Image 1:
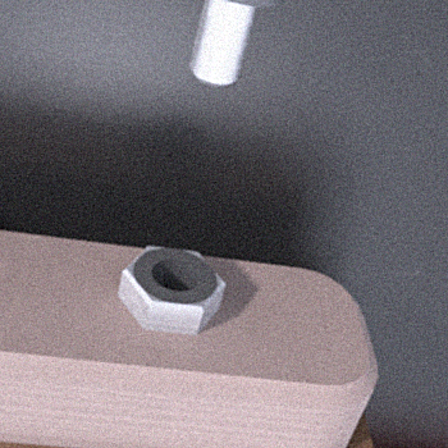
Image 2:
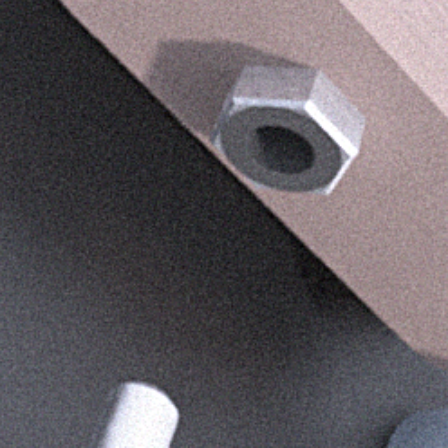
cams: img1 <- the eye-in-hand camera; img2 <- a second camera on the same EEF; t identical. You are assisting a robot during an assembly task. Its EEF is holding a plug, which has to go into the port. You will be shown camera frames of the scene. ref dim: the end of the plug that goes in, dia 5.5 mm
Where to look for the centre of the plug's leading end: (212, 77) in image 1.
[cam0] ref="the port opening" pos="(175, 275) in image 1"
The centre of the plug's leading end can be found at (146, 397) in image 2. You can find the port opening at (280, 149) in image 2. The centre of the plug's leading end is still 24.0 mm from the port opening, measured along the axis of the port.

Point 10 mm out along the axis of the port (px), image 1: (190, 210)
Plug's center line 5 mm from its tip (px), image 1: (222, 36)
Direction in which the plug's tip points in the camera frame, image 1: [-0.21, 0.74, 0.64]
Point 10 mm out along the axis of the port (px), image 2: (251, 238)
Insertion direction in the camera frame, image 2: [0.37, -0.64, 0.67]
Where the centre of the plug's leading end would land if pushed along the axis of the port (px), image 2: (227, 169)
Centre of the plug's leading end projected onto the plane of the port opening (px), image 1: (173, 244)
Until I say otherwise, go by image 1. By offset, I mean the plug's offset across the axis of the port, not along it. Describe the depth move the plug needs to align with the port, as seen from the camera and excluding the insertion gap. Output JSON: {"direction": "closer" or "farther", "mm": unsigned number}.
{"direction": "closer", "mm": 6.1}
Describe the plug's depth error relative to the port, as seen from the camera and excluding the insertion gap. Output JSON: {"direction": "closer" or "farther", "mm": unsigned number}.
{"direction": "farther", "mm": 6.1}
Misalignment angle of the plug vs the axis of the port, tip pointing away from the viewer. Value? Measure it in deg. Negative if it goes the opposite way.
0
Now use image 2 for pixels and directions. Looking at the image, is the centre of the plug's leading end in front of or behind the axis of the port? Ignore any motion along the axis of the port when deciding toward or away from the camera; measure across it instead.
Behind
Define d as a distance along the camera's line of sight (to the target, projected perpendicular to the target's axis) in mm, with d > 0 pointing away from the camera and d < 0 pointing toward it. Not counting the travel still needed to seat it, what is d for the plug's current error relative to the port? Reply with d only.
5.0
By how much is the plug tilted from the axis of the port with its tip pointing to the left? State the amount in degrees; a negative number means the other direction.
-1
